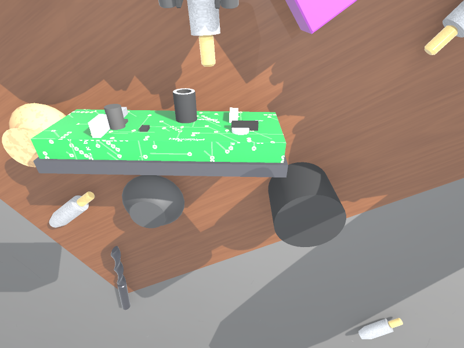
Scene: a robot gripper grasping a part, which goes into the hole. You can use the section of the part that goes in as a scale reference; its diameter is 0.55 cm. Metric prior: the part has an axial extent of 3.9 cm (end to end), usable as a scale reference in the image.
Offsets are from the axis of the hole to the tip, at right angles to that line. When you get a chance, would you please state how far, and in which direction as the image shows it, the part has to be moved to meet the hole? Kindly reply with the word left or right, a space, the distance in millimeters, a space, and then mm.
left 10.5 mm

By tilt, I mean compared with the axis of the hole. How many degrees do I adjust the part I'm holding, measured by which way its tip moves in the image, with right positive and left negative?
-3°
